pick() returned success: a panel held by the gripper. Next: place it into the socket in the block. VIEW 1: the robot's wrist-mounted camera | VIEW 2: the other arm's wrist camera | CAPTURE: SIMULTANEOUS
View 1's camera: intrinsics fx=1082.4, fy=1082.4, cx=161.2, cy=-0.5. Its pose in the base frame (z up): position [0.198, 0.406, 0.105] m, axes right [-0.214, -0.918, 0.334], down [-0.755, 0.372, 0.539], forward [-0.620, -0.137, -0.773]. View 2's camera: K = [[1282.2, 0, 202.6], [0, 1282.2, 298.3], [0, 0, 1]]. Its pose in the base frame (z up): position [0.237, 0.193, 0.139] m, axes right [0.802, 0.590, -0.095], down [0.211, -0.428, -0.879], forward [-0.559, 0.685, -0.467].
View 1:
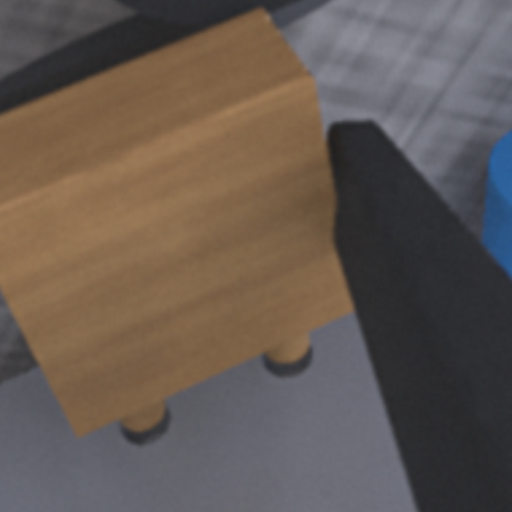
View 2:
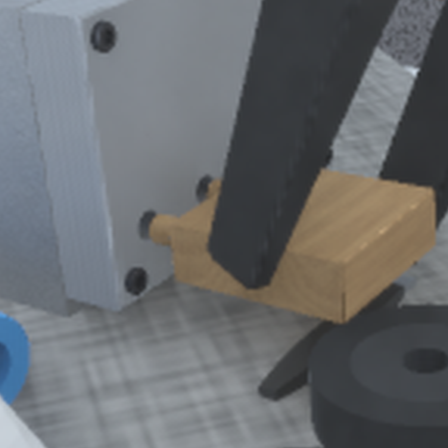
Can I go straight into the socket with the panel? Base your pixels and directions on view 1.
Yes. It's lined up and straight, so guide it straight in.
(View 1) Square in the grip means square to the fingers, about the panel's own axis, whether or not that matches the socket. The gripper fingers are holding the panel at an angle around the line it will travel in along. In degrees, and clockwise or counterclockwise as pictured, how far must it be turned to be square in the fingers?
17 degrees, clockwise
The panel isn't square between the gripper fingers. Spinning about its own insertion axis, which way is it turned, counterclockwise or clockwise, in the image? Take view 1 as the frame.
counterclockwise
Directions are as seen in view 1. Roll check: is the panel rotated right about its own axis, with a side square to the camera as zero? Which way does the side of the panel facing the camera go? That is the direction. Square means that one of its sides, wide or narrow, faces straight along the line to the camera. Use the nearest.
yes
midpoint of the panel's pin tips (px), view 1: (214, 376)
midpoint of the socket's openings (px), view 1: (216, 386)
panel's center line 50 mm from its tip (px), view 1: (130, 125)
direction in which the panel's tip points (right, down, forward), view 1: [0.21, 0.76, 0.62]
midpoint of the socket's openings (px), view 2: (177, 207)
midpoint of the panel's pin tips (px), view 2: (186, 209)
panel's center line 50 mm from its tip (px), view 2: (379, 251)
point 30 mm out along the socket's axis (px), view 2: (288, 231)
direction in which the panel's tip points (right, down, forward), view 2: [-0.80, -0.21, 0.56]
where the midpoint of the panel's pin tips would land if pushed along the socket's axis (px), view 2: (177, 207)
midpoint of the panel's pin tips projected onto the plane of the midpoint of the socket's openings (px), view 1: (218, 386)
